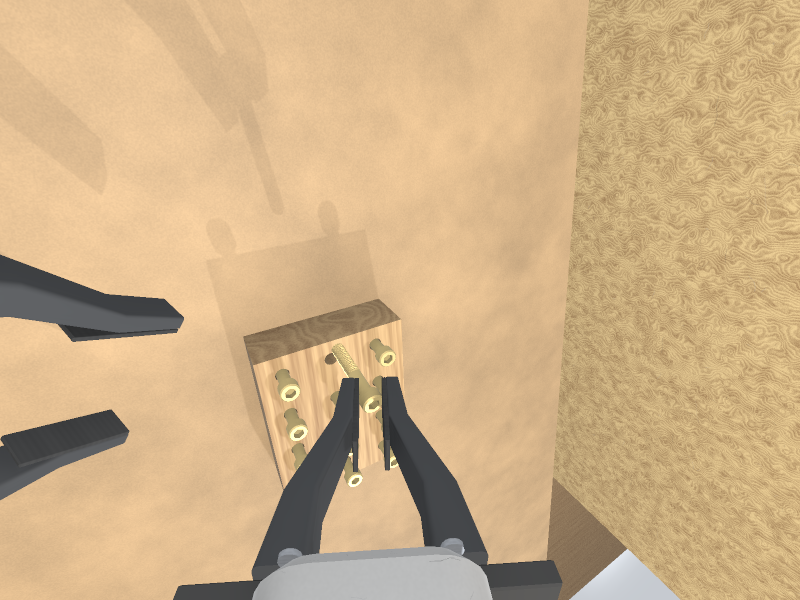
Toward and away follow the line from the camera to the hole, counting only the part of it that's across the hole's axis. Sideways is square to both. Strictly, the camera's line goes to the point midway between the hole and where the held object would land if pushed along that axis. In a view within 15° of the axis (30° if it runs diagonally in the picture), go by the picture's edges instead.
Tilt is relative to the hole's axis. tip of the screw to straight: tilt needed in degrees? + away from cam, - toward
+8.6°
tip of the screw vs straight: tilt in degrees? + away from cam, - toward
-8.6°
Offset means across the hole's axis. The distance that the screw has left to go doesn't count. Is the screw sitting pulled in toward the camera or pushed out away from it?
Pulled in toward the camera, 11.0 mm.
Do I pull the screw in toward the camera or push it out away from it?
Push it out away from the camera, 11.0 mm.
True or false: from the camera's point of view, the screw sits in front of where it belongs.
True
